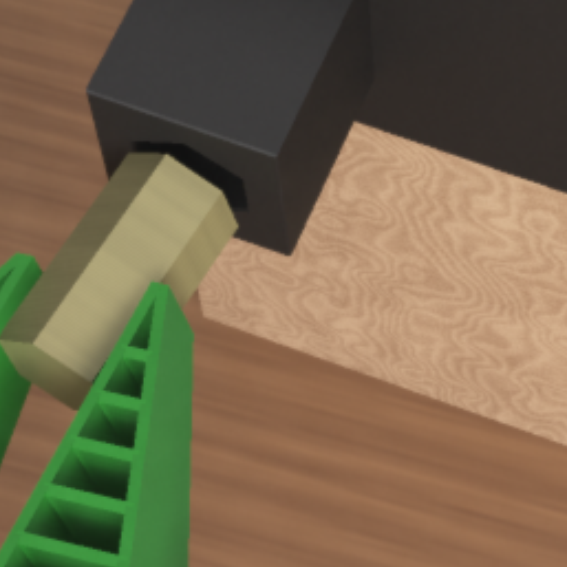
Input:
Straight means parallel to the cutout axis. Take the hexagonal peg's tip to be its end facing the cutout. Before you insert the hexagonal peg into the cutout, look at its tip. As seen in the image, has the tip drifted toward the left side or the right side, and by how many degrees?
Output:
The right side, 8 degrees
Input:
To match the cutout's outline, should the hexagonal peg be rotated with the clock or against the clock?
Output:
with
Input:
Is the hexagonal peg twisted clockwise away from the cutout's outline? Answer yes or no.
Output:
No
